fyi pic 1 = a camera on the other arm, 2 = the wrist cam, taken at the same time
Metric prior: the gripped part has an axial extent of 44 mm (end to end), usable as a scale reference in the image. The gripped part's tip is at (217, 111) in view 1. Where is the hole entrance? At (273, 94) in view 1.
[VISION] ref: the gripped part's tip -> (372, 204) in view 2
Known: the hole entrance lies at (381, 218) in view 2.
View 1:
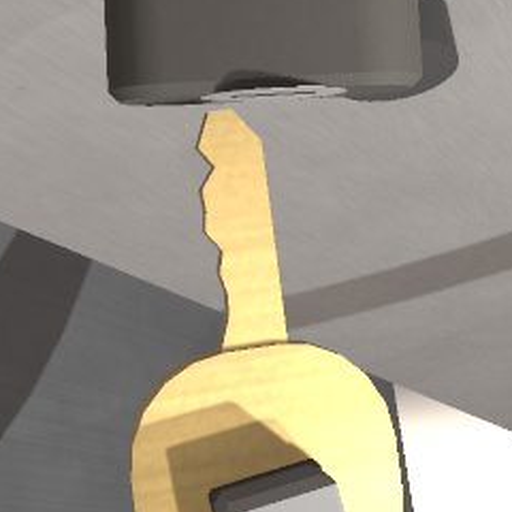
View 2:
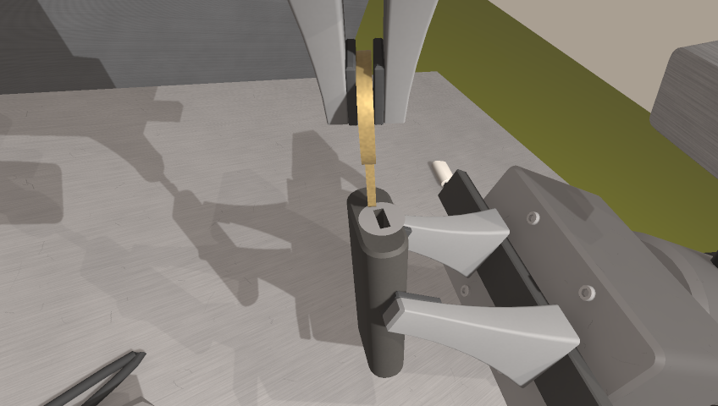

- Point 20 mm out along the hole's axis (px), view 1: (285, 329)
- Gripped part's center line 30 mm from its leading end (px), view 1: (262, 456)
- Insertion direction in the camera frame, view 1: [-0.05, -1.00, 0.07]
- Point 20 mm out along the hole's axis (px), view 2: (380, 159)
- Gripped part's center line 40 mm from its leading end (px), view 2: (364, 77)
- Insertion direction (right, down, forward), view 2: [0.05, 0.73, 0.69]
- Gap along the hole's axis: 1.1 mm
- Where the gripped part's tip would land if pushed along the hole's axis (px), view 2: (372, 207)
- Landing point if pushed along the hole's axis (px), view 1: (217, 98)

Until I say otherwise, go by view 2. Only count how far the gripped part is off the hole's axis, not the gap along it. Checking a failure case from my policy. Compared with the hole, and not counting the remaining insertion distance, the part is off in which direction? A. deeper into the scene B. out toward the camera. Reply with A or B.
A

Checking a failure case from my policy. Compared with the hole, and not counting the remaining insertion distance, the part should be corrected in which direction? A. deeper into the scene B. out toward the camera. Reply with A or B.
B

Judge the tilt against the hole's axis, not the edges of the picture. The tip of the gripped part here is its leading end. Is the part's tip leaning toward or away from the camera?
It's leaning away from the camera.

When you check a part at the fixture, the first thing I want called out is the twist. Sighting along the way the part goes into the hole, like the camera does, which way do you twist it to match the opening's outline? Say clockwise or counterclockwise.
counterclockwise

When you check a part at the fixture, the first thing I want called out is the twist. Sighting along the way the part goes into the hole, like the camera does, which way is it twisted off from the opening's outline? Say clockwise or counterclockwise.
clockwise
